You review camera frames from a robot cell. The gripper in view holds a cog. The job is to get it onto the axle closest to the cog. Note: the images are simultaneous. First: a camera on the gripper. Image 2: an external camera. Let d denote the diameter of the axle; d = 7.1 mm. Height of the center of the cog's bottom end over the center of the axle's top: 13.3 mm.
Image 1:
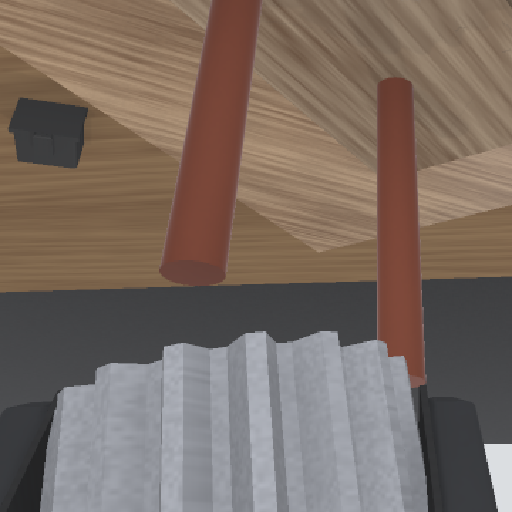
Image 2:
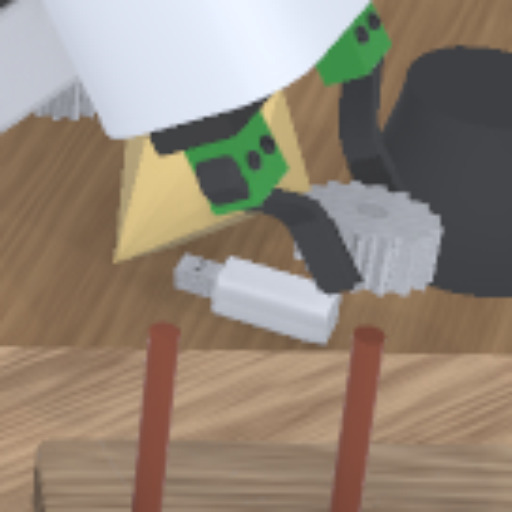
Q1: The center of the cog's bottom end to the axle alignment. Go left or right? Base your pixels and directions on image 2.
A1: Right

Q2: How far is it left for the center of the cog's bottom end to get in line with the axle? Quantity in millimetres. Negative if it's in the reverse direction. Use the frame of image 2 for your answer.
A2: -3.7

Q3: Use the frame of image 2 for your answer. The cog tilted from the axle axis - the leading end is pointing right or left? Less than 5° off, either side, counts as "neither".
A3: neither

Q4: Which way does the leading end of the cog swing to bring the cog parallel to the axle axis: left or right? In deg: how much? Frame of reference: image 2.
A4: Right, 2°

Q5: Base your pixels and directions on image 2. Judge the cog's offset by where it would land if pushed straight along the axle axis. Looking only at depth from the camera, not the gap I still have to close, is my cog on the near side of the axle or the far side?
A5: It's on the far side.

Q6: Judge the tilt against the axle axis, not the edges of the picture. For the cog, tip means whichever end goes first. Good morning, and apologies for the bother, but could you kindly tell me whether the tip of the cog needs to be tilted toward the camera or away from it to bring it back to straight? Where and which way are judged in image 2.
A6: Away

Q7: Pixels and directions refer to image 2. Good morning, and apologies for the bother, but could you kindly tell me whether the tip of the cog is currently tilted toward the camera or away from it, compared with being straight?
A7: Toward
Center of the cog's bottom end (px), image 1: (236, 394)
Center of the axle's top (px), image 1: (192, 273)
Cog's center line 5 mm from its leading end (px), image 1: (238, 457)
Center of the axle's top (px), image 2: (369, 334)
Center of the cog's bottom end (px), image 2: (362, 262)
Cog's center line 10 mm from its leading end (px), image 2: (369, 223)
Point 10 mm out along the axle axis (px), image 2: (374, 298)
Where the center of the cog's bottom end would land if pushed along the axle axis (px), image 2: (355, 310)
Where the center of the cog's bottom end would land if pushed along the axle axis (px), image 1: (252, 252)
